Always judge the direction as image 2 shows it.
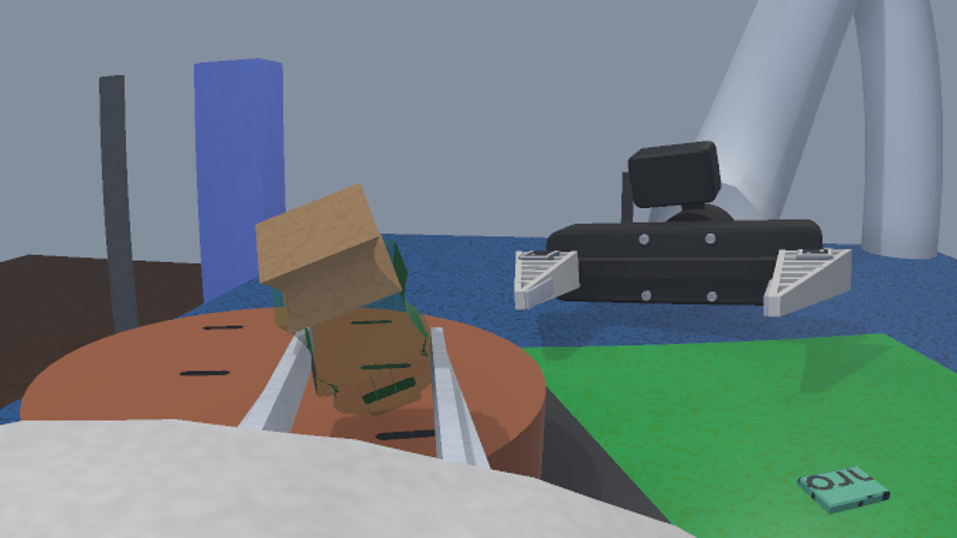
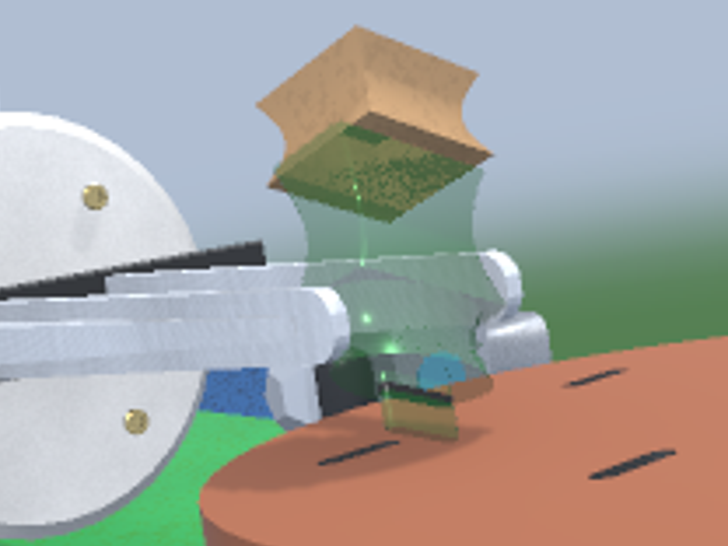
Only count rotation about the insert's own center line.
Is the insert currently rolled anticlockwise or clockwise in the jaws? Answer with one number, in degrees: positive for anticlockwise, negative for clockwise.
-13
